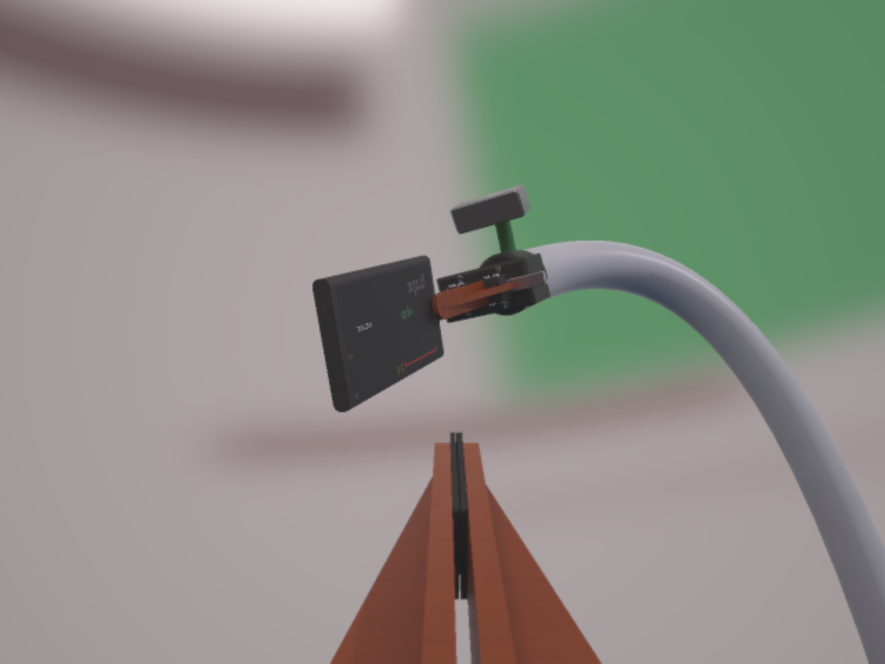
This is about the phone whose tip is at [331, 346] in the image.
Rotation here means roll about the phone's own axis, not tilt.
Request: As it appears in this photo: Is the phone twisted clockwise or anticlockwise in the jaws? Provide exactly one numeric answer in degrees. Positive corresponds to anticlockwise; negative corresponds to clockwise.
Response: -7
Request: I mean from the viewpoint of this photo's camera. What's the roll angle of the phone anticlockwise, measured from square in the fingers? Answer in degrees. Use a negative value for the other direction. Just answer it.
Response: -7
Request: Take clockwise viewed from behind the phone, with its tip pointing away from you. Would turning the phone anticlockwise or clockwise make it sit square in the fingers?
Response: Clockwise
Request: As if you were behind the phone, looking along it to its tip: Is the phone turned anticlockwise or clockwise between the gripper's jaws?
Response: Anticlockwise
